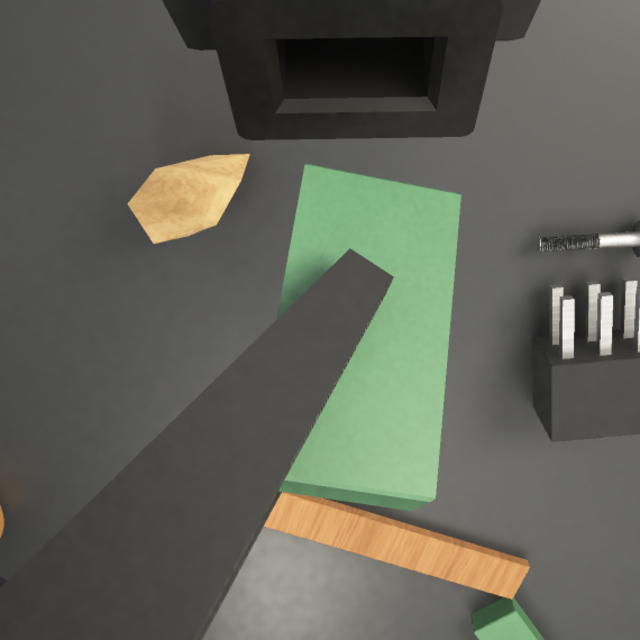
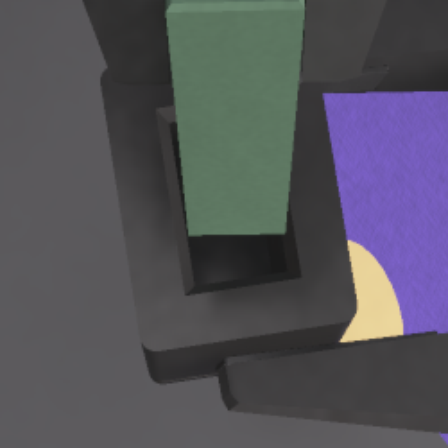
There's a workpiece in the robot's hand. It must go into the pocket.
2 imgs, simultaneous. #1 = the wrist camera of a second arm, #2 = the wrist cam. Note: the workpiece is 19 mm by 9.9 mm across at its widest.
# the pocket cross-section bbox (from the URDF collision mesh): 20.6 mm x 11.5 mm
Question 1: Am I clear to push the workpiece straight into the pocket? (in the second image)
No. Swing the workpiece's rear end 3° to the right and 8° toward the viewer, pivoting on its tip. Turn it 9° anticlockwise, as seen from its rear end. Shift the workpiece 2.2 mm away from the viewer. Then slide it straight in.

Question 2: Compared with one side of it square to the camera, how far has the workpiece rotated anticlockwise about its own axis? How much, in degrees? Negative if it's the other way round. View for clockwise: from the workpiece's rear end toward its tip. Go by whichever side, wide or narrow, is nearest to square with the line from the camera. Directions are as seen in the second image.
0
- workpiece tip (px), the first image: [377, 198]
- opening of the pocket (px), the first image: [355, 77]
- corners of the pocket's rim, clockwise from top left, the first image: [275, 47], [435, 45], [427, 104], [284, 106]
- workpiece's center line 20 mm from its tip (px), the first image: [356, 347]
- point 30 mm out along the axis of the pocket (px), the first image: [360, 276]
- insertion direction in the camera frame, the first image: [-0.02, -0.93, 0.38]
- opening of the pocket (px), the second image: [228, 192]
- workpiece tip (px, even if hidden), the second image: [236, 151]
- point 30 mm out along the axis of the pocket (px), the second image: [235, 84]
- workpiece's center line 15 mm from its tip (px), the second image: [235, 66]
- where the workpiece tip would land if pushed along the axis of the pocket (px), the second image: [231, 211]
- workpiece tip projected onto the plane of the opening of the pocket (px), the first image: [372, 77]
